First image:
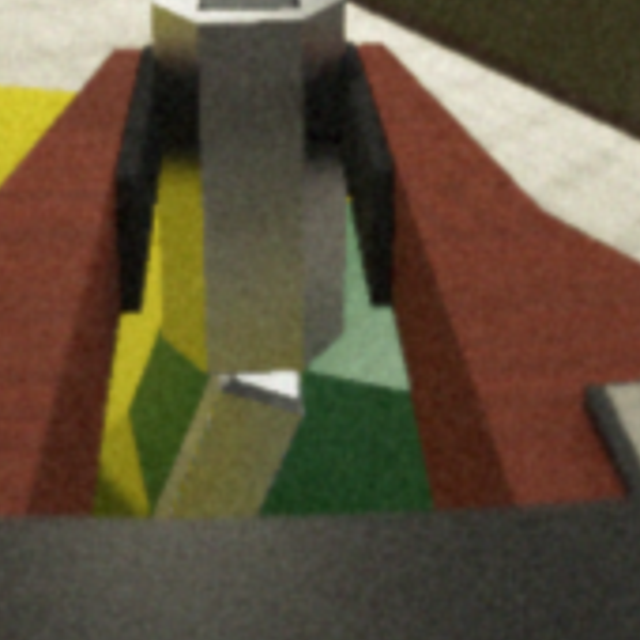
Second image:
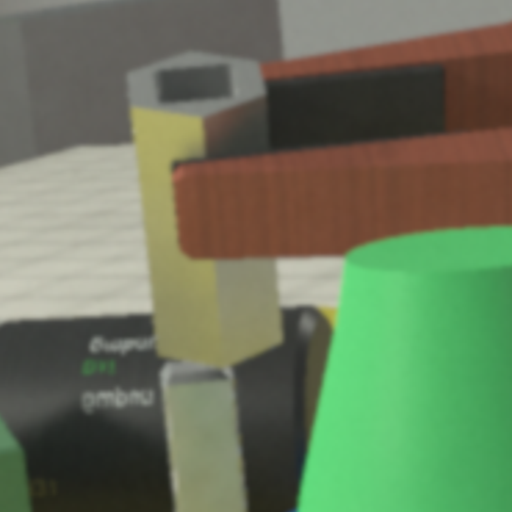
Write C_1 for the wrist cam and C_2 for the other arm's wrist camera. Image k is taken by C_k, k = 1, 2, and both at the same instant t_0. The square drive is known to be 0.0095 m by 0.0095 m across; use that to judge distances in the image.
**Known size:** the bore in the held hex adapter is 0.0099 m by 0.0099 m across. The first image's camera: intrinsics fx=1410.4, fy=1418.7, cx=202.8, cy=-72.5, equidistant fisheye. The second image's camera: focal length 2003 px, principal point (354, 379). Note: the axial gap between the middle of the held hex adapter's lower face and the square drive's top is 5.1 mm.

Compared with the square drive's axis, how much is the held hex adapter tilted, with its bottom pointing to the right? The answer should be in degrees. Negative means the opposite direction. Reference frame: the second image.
-1

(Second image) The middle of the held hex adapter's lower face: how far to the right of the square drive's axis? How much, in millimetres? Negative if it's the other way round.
+3.4

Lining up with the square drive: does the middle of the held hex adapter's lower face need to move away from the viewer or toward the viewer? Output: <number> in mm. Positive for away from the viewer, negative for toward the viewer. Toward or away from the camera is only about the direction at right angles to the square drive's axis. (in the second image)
+3.3

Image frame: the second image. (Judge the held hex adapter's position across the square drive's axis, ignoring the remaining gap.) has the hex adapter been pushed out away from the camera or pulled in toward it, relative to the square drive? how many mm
pulled in toward the camera, 3.3 mm

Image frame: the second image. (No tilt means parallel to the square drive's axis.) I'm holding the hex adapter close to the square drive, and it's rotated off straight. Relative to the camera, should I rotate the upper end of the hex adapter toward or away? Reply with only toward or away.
away

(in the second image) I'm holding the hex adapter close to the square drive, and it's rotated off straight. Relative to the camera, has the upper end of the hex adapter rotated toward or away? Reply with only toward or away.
toward
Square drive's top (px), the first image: (266, 372)
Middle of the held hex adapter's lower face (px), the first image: (253, 337)
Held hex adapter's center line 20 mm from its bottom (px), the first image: (251, 158)
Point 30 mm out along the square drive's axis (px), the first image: (368, 125)
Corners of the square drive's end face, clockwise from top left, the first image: (231, 344), (298, 365), (301, 400), (231, 379)
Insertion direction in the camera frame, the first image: [-0.33, 0.93, 0.19]
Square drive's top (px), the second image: (195, 365)
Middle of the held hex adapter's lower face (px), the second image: (217, 331)
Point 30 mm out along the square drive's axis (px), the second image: (172, 145)
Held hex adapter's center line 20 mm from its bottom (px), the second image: (205, 200)
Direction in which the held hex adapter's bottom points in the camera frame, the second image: [0.04, 0.83, 0.56]
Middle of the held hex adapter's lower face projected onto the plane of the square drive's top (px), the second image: (221, 368)
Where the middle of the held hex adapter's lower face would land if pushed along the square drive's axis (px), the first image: (236, 377)

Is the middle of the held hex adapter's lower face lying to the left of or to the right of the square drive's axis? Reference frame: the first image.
Left

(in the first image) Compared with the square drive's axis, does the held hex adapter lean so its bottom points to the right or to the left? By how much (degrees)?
20° right
